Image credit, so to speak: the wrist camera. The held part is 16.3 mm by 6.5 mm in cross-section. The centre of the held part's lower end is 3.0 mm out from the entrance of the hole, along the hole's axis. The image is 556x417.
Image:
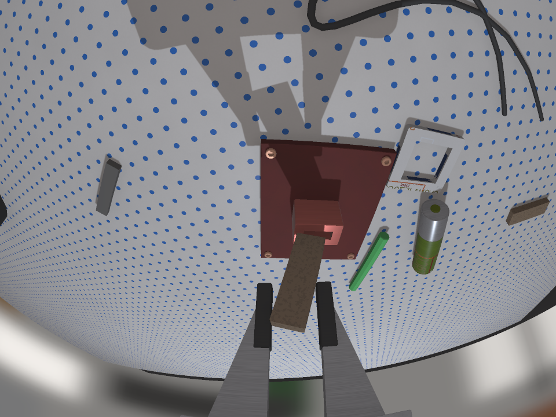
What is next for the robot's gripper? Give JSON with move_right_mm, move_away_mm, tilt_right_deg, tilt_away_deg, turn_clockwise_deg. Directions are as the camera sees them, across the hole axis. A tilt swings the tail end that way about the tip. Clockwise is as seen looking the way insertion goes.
{"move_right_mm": 4.0, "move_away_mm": 1.7, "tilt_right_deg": 15, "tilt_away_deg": 3, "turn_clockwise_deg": 5}
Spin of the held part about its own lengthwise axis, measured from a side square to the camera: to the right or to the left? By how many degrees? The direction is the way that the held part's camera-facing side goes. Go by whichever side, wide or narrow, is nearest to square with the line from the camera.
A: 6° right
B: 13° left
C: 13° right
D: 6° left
D
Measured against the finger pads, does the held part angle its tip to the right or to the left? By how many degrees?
15° right
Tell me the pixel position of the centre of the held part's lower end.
x=311, y=238
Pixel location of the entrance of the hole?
x=317, y=235
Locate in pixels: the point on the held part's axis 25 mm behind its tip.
x=301, y=274
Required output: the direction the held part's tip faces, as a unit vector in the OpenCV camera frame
[0.27, -0.66, 0.70]
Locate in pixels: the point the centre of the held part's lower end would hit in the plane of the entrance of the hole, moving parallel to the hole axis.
x=310, y=234
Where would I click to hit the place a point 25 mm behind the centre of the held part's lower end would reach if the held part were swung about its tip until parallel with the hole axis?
x=314, y=275
